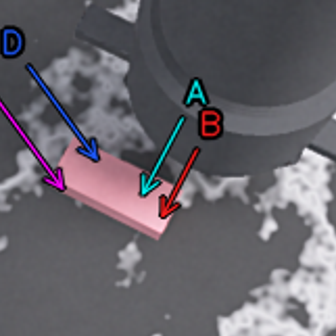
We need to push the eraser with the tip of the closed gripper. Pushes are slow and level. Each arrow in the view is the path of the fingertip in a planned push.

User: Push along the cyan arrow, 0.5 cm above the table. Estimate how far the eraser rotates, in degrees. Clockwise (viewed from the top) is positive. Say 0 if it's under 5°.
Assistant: 15
